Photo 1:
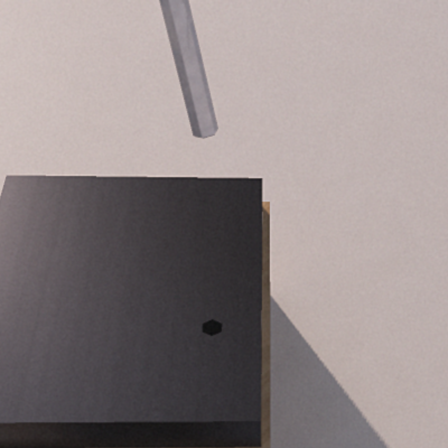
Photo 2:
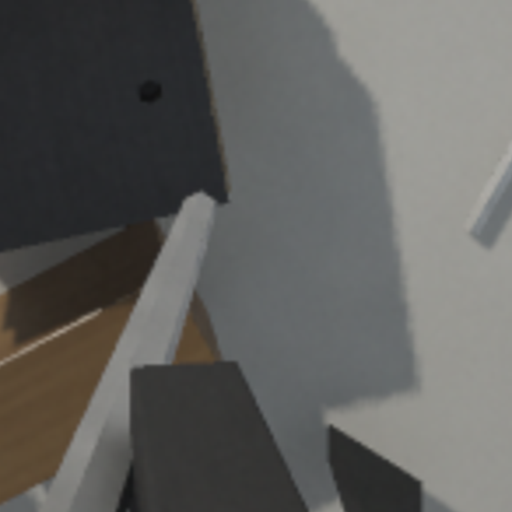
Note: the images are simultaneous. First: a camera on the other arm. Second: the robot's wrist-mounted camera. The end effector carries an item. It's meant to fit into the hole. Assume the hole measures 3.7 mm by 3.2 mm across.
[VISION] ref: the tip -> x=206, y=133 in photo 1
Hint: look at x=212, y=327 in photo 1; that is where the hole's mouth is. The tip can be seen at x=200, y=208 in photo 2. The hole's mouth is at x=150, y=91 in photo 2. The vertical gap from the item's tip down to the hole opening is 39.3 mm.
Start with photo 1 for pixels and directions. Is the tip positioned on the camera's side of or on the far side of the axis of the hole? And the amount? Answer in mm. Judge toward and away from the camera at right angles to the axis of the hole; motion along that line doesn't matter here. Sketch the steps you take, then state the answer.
Photo 1: tip at x=206, y=133, hole at x=212, y=327
Photo 2: tip at x=200, y=208, hole at x=150, y=91
Let g be the gap along the axis, d the offset away from photo 1's camera, and s the offset to the right in photo 1
s ≈ 1.0 mm
In photo 1 it looks 25.1 mm out along the axis: 0.66 g + 0.75 d = 25.1
In photo 2 it looks 12.7 mm out along the axis: 0.3 g - 0.95 d + 0.05 s = 12.7
Solving: g = 39.1 mm, d = -1.0 mm
Final answer: Camera's side, 1.0 mm
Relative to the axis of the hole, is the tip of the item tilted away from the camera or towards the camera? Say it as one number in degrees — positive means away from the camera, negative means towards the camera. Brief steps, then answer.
If it were straight, the item would be seen about 53° from end-on
It's seen about 68° from end-on
Its tail end leans 68 - 53 = 15° away from the camera, so its tip points towards the camera
Final answer: -15
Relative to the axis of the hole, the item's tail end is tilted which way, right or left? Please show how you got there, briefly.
Tip at x=206, y=133
10 mm back along its center line: x=188, y=58
If it were straight, that would be at x=201, y=65
The difference has a component of 13.4 px left
At about 8.25 px/mm, that's 13.4 / 8.25 = 1.6 mm
Its tail end leans asin(1.6 / 10) = 9° that way, so its tip points right
Final answer: Left
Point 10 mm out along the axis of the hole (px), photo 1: x=209, y=285
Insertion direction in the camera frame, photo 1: [-0.05, 0.65, 0.76]
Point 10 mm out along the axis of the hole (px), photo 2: x=157, y=113
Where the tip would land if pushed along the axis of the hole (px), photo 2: x=158, y=97
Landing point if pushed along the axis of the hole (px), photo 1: x=218, y=332
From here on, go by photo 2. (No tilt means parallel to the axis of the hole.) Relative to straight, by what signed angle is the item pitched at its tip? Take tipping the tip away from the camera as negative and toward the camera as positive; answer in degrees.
-15°
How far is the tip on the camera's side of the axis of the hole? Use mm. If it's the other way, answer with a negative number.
-1.1
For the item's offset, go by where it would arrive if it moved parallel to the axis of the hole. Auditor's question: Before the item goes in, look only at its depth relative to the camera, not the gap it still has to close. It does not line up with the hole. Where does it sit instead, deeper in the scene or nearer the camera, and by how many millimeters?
Deeper in the scene, 1.1 mm
